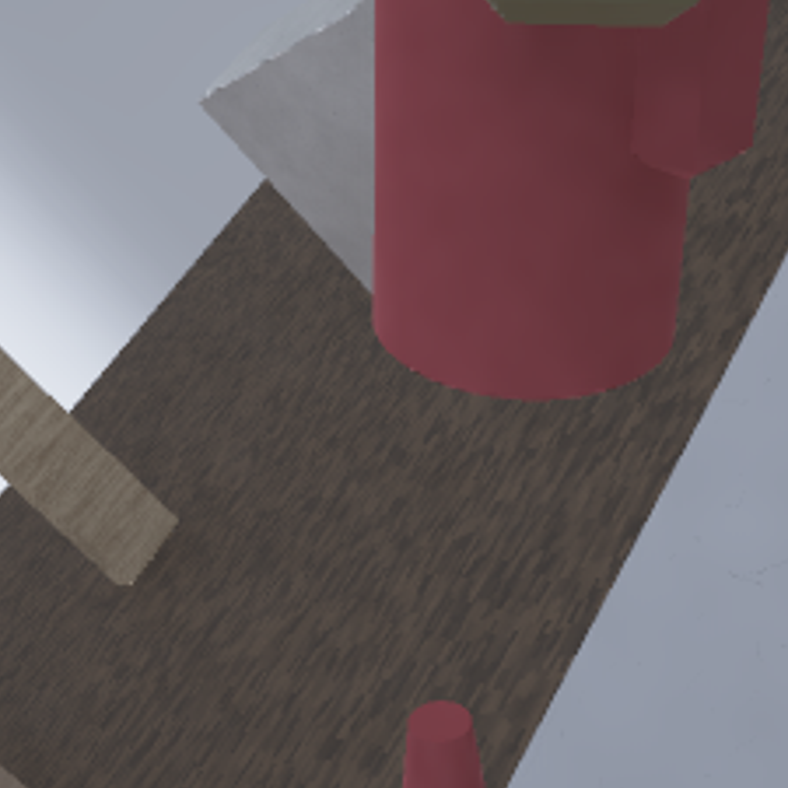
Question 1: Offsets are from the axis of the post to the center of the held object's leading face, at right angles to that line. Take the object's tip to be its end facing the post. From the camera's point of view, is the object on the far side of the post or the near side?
The far side
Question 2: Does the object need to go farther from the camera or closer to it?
Closer to the camera, by 9.0 mm.
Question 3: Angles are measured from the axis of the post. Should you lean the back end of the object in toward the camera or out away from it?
away
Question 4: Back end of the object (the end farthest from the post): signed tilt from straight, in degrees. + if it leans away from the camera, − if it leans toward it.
-3°
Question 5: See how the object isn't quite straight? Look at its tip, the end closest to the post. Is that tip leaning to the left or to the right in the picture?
Left
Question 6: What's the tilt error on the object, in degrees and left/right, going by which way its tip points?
4° left
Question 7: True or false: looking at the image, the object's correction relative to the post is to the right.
False
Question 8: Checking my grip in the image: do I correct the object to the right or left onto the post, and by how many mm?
Left, 3.7 mm
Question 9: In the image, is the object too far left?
No
